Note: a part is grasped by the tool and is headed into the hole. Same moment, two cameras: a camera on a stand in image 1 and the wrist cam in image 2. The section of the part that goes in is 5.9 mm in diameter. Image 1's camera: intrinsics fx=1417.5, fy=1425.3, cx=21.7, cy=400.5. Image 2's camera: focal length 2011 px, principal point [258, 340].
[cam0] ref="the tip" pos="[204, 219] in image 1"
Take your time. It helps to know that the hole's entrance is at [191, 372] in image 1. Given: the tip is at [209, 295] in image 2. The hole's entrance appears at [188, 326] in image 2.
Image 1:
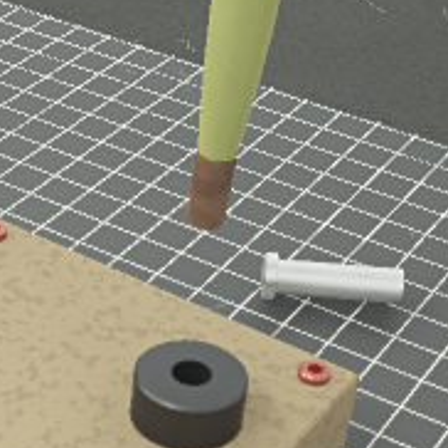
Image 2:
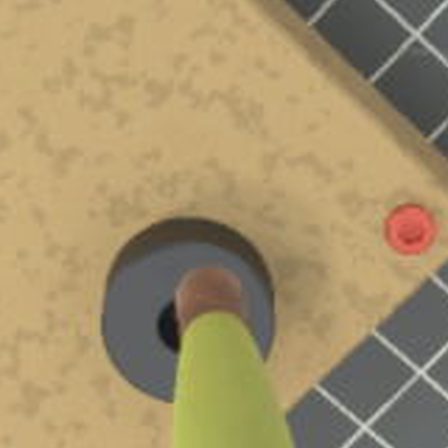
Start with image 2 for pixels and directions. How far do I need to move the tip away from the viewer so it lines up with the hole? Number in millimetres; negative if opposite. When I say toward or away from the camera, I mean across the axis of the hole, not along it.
+10.6

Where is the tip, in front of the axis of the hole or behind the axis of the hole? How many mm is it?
10.6 mm in front

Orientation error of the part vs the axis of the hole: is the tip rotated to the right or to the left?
Left

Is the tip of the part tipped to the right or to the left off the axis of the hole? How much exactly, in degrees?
3° left
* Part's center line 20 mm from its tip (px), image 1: [228, 95]
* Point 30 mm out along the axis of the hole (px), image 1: [214, 199]
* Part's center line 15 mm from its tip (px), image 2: [219, 360]
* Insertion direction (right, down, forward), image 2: [-0.02, -0.37, 0.93]
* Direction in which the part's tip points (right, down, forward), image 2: [-0.07, -0.36, 0.93]
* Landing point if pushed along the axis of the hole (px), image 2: [210, 224]
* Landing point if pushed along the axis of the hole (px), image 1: [191, 330]

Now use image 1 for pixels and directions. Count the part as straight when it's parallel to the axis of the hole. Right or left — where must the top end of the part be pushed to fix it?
It must be pushed to the left.
